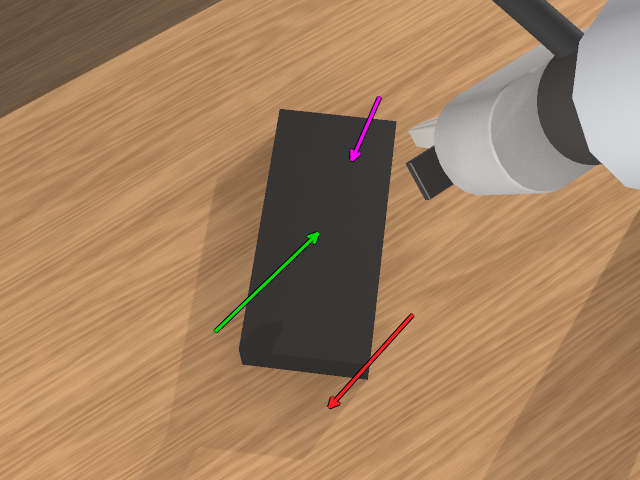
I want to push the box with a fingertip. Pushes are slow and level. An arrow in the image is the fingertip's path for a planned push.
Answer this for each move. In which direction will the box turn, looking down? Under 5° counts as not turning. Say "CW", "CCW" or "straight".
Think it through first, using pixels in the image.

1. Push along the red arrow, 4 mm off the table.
Center of mass: [321, 238]
Path: [411, 315] to [330, 406]
Looking along the push, its line passes 74 mm left of the center of mass.
Pushing on the left turns it clockwise.
Answer: CW
